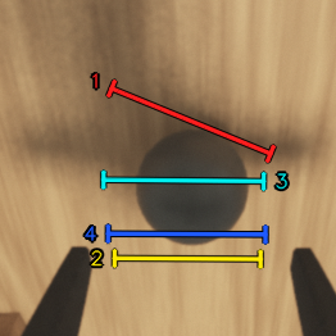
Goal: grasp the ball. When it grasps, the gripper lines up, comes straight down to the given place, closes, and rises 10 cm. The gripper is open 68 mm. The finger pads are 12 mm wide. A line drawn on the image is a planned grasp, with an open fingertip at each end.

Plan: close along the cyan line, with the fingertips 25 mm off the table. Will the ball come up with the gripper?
Yes
